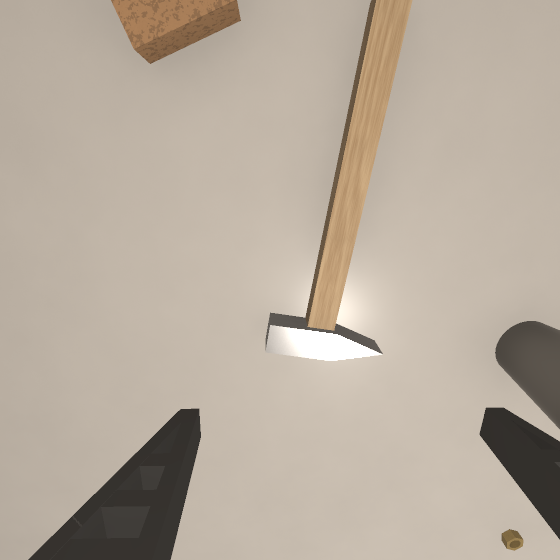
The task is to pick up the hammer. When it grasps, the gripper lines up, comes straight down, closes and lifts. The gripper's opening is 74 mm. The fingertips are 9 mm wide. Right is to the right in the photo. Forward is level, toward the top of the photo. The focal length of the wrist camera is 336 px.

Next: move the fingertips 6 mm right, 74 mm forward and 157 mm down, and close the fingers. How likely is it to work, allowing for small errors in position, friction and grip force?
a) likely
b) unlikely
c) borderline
b

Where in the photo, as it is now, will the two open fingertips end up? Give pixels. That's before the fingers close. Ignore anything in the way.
(249, 151) and (364, 154)

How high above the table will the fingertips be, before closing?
8 mm
